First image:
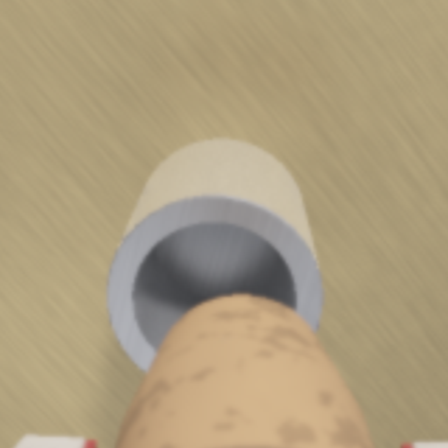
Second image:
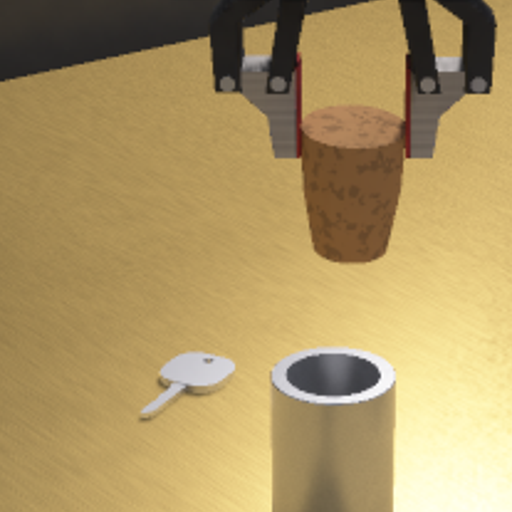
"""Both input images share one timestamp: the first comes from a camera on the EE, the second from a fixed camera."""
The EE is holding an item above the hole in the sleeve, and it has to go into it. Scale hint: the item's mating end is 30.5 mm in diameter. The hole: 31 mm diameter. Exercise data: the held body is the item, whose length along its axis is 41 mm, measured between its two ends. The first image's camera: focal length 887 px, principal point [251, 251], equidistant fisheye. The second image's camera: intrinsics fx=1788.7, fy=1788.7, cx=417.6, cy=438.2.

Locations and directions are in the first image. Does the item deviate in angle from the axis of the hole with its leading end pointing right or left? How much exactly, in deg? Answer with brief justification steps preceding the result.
Leading end at [240, 371]
10 mm back along its center line: [242, 409]
If it were straight, that would be at [240, 404]
The difference has a component of 2.0 px right
At about 7.69 px/mm, that's 2.0 / 7.69 = 0.3 mm
Its tail end leans asin(0.3 / 10) = 2° that way, so its leading end points left
Final answer: Left, 2°
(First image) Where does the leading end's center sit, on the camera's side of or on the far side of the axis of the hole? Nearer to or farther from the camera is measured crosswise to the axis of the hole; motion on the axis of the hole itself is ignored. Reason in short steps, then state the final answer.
The first image: leading end at [240, 371], hole at [214, 301]
The second image: leading end at [350, 246], hole at [333, 374]
Let g be the gap along the axis, d the offset away from the first image's camera, and s the offset to the right in the first image
s ≈ 4.9 mm
In the first image it looks 9.5 mm out along the axis: 0.37 g + 0.93 d - 0.04 s = 9.5
In the second image it looks 40.6 mm out along the axis: 0.89 g - 0.46 d - 0.02 s = 40.6
Solving: g = 42.4 mm, d = -6.4 mm
Final answer: Camera's side
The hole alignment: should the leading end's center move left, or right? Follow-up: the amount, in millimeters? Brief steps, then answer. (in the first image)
Leading end at [240, 371], hole at [214, 301]
Gap along the axis ≈ 42.6 mm
Pushed straight in, it lands at [241, 270]
Its miss has a component of 26.1 px right
Scale that way ≈ 5.37 px/mm
Offset = 26.1 / 5.37 = 4.9 mm
Final answer: Left, 4.9 mm
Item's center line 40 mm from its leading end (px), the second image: [353, 129]
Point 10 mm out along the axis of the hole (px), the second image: [333, 346]
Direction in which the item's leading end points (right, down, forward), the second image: [-0.05, 0.83, 0.55]
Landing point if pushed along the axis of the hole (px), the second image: [349, 366]
